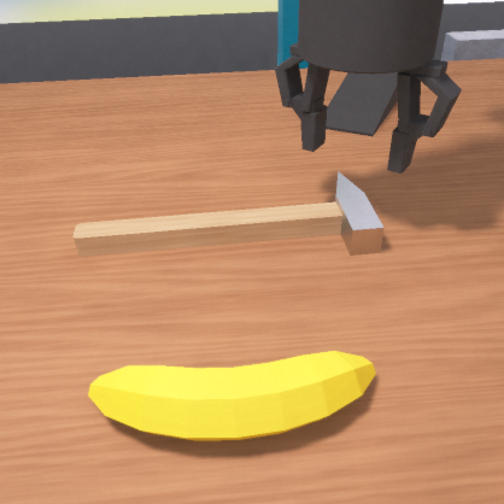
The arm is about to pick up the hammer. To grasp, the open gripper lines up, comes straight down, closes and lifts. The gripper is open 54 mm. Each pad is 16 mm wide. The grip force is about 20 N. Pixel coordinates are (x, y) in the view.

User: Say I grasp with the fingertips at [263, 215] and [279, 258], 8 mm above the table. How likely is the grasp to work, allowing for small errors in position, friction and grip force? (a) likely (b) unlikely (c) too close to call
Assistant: a
